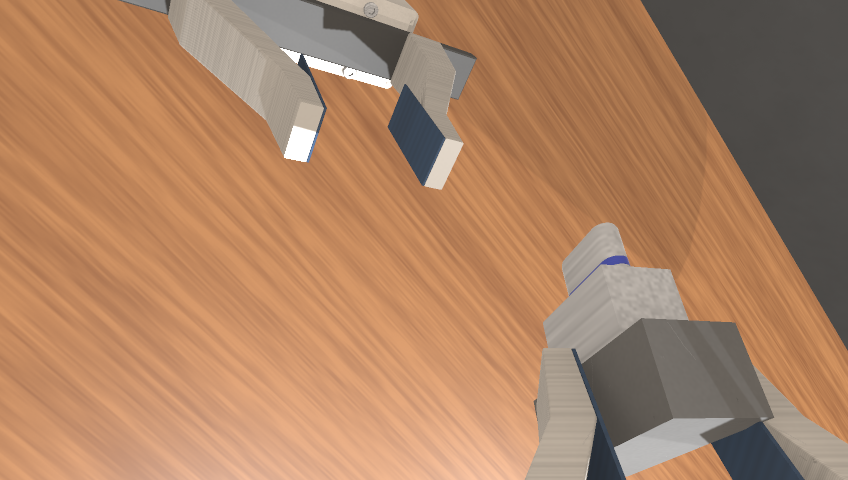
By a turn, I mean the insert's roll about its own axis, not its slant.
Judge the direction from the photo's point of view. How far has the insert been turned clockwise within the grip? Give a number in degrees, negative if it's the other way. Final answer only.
16
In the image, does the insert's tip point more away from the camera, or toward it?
away
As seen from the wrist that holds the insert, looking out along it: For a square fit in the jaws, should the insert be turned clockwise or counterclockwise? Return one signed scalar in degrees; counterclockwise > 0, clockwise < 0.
16
